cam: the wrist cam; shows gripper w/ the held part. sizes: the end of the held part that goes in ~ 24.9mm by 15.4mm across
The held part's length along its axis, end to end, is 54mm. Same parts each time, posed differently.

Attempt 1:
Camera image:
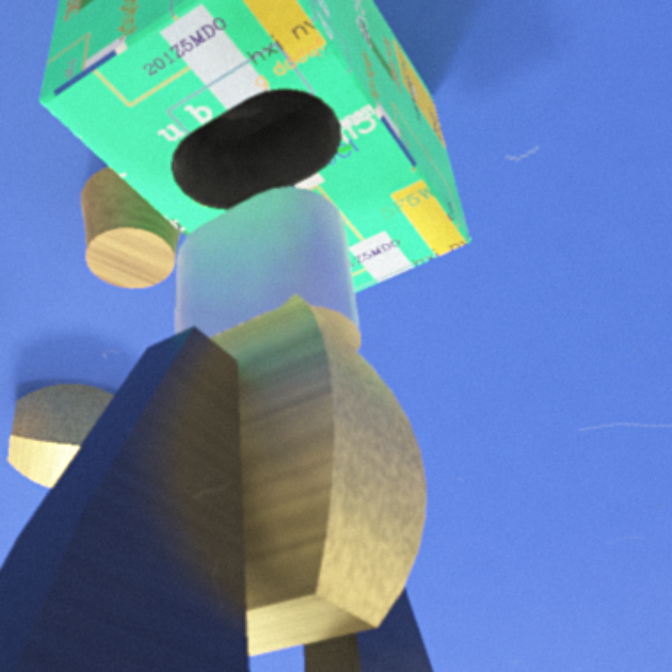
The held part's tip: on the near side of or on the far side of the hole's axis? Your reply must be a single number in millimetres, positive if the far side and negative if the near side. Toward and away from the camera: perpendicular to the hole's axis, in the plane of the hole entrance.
0
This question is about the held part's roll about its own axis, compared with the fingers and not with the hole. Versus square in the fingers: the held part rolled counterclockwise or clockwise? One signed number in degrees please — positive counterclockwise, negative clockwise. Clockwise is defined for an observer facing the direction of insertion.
0
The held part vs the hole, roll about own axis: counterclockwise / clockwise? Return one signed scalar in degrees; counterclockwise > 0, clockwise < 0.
0
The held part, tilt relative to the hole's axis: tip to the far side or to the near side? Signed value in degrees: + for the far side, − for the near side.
0
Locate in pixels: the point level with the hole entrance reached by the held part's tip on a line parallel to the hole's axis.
[254, 153]

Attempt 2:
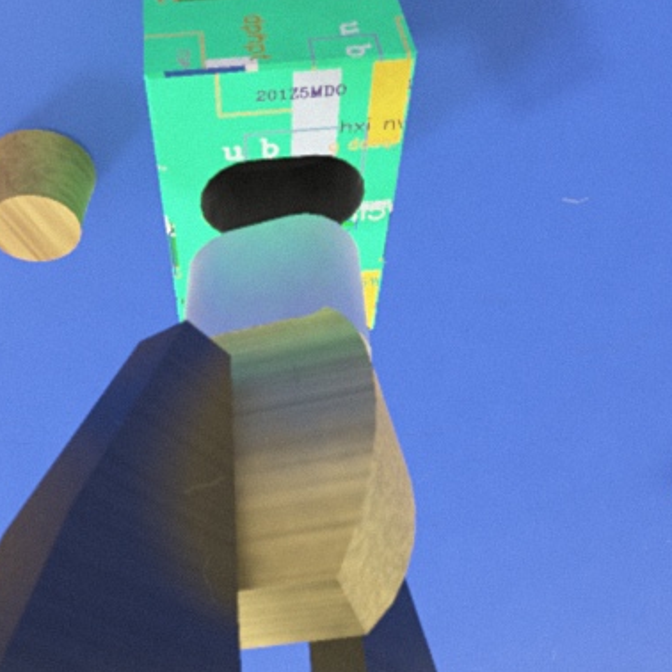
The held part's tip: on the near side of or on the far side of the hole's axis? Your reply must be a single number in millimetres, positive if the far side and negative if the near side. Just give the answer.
-8
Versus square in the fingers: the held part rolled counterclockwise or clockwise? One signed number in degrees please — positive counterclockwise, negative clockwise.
-16
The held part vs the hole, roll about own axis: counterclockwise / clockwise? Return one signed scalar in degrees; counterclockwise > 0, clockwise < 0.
17
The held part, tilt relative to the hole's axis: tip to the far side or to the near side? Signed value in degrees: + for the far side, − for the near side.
8
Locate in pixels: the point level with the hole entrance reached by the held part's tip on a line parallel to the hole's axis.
[258, 164]

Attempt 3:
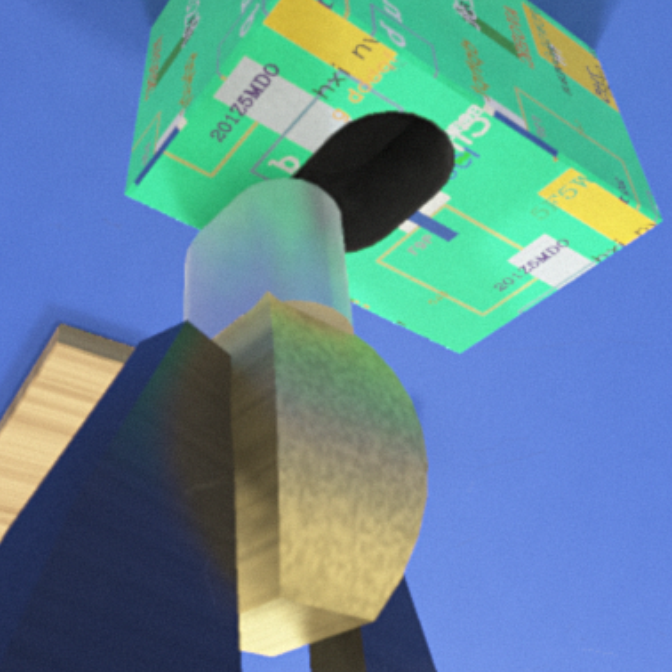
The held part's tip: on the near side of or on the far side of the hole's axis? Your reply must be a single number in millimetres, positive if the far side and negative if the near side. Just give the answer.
4
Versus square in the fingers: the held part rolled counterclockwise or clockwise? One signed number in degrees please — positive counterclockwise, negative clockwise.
18
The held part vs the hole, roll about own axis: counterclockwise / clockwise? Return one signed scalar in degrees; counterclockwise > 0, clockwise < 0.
-4
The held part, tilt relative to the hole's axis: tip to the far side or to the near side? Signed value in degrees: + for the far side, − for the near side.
-2
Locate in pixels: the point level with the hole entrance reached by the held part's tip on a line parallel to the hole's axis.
[261, 216]

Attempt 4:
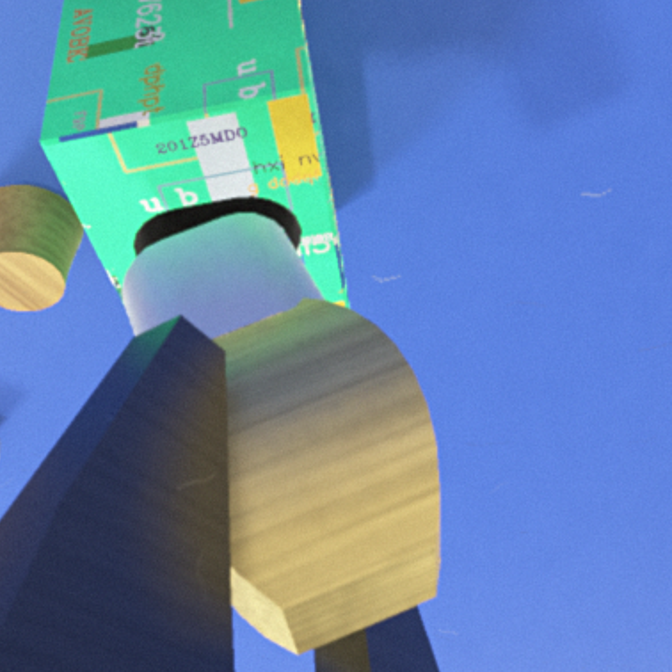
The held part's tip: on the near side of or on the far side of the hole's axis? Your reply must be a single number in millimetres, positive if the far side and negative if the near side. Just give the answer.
-11
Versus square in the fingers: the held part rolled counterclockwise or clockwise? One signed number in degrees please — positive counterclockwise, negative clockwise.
-24
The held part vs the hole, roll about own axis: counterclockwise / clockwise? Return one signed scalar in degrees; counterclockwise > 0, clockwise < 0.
-2
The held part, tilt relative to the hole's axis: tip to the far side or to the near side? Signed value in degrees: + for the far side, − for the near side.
7
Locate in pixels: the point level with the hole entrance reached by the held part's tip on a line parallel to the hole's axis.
[202, 195]

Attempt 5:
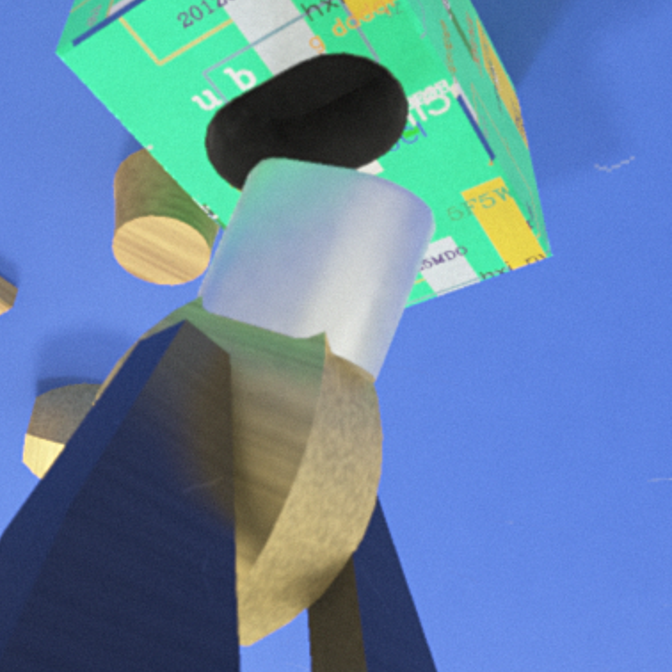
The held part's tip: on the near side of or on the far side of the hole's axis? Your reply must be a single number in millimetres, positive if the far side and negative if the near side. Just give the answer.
1
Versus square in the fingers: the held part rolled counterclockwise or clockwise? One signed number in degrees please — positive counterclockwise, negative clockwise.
-12
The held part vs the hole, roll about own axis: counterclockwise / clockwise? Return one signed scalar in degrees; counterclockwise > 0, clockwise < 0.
-11
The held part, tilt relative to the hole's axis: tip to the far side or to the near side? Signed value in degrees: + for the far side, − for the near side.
-28
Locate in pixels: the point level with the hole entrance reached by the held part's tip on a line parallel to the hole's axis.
[342, 138]

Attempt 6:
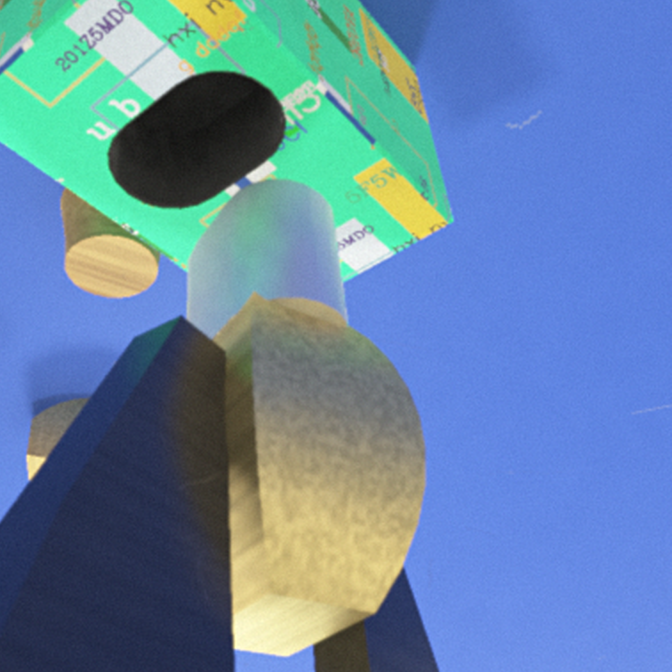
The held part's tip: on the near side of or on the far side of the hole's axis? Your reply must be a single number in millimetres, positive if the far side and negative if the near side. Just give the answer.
7
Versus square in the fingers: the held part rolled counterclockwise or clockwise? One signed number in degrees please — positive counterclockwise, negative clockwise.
25
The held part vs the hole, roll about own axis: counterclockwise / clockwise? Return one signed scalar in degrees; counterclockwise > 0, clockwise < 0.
19
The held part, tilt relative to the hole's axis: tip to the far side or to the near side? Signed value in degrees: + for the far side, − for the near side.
0
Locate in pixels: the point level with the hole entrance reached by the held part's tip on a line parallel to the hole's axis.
[255, 182]

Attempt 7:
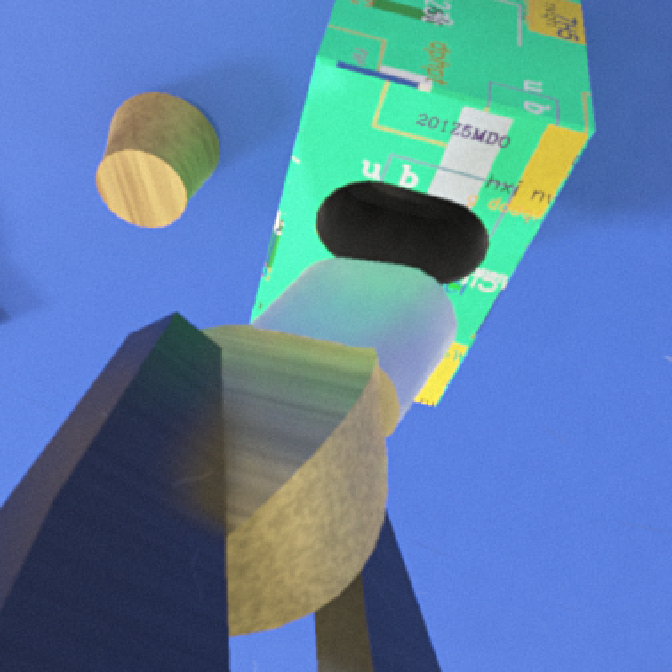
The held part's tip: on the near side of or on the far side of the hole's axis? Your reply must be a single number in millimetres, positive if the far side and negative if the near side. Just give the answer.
-2
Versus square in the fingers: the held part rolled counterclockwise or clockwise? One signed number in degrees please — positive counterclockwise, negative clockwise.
-14
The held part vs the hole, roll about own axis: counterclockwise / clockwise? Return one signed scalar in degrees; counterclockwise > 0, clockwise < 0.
24
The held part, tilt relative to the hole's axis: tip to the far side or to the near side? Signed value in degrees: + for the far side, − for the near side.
8
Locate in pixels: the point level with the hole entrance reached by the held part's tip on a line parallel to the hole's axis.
[389, 226]

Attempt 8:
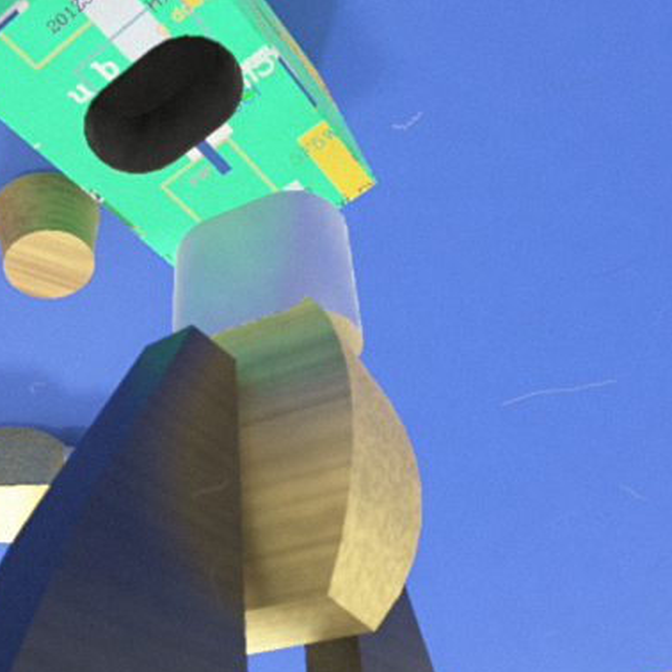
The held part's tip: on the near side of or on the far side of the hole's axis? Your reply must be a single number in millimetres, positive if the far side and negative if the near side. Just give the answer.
6
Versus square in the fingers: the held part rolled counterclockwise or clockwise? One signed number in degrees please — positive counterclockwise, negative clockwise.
-7
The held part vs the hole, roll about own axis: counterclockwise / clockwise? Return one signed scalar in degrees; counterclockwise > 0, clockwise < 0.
-7
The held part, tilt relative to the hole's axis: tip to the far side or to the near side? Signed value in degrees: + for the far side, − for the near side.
-4
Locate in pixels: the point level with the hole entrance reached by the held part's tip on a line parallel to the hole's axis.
[219, 126]
